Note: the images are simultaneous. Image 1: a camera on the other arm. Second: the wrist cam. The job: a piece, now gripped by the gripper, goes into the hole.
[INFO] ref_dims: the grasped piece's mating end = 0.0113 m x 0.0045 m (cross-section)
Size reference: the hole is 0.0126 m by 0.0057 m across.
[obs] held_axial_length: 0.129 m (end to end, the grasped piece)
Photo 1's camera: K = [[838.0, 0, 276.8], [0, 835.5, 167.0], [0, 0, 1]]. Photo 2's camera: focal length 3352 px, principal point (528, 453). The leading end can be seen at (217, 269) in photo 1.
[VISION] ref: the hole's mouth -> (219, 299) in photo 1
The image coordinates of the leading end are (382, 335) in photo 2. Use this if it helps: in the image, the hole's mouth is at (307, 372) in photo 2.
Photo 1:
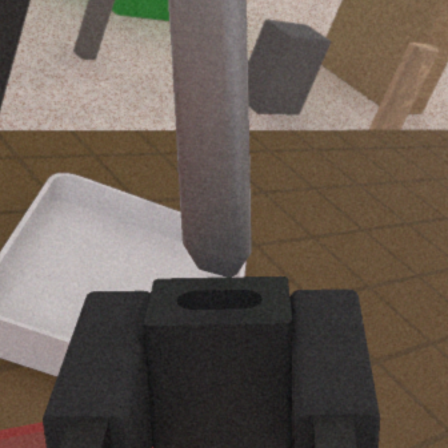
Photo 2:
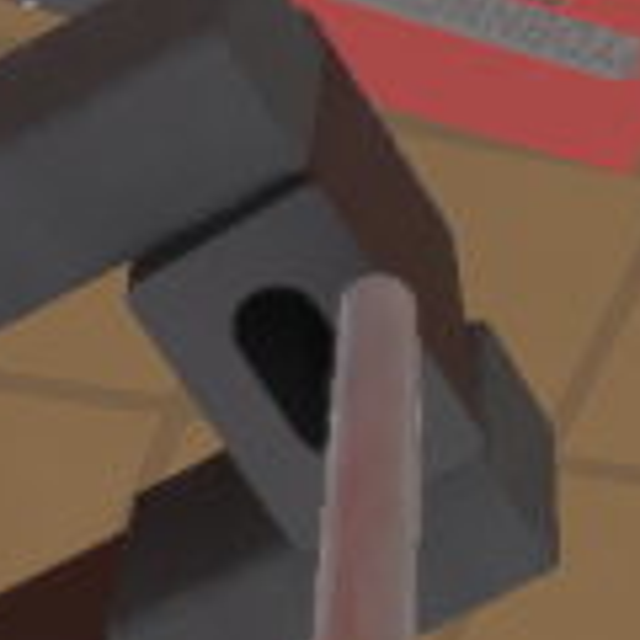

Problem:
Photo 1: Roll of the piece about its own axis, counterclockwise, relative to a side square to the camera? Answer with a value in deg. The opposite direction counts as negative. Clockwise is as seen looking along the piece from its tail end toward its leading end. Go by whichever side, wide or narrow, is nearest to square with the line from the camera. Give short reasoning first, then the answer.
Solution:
Across its leading end, its midline runs from (198, 264) to (236, 274)
Square to the camera, that would run from (195, 270) to (239, 268)
So it's rolled about 32° clockwise
Final answer: -32
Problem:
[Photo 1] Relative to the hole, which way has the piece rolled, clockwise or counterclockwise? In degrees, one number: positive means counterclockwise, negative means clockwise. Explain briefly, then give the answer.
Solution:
Across its leading end, its midline runs from (198, 264) to (236, 274)
Matched to the hole, that would run from (195, 269) to (239, 268)
So it's rolled about 29° clockwise
Final answer: -29
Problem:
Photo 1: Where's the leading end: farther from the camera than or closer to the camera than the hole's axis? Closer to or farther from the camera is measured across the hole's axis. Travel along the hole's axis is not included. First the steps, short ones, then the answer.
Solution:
Photo 1: leading end at (217, 269), hole at (219, 299)
Photo 2: leading end at (382, 335), hole at (307, 372)
Let g be the gap along the axis, d the offset away from photo 1's camera, and s the offset to the right in photo 1
s ≈ -0.2 mm
In photo 1 it looks 4.6 mm out along the axis: 0.87 g + 0.49 d = 4.6
In photo 2 it looks 4.6 mm across the axis (right is positive): 0.84 d + 0.54 s = 4.6
Solving: g = 2.1 mm, d = 5.6 mm
Final answer: farther
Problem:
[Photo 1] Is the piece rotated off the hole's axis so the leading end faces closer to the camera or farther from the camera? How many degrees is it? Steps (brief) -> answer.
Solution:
Leading end at (217, 269)
30 mm back along its center line: (210, 82)
If it were straight, that would be at (211, 78)
The difference has a component of 3.3 px closer to the camera
At about 1.81 px/mm, that's 3.3 / 1.81 = 1.8 mm
Its tail end leans asin(1.8 / 30) = 3° that way, so its leading end points farther from the camera
Final answer: farther, 3°
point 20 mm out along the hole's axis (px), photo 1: (215, 173)
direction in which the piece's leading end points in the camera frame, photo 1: [0.00, 0.91, 0.41]
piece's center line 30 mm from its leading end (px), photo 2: (370, 565)
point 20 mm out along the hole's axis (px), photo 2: (312, 509)
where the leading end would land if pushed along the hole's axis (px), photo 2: (380, 322)
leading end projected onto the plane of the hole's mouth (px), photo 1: (217, 281)
